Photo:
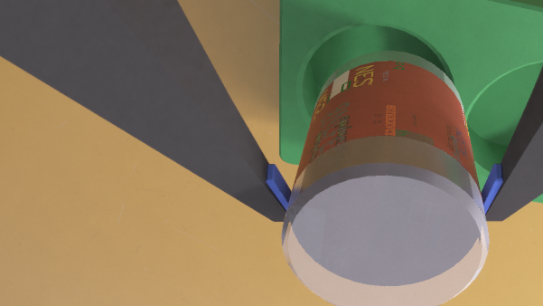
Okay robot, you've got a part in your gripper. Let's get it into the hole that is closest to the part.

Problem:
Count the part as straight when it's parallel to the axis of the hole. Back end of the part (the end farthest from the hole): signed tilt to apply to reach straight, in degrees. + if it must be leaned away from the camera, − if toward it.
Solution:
8°
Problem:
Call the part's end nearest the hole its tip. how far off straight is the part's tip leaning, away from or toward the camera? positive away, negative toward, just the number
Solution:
+8°
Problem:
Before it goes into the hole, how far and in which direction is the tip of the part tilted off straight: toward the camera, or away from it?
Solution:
8° away from the camera
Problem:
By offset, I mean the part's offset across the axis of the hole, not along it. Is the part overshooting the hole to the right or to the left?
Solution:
right
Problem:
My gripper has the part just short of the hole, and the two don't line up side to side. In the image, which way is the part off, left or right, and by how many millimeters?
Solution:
Right, 5.4 mm
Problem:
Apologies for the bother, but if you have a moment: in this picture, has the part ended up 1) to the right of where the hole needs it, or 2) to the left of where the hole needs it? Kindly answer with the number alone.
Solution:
1
